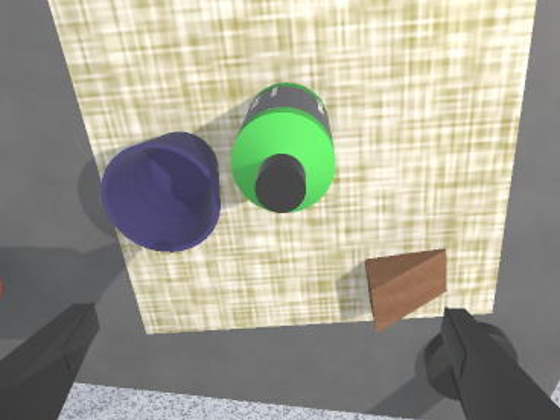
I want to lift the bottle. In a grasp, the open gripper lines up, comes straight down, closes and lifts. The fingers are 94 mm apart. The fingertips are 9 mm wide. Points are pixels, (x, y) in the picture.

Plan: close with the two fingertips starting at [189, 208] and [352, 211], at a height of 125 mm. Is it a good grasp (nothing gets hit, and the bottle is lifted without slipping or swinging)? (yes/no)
no
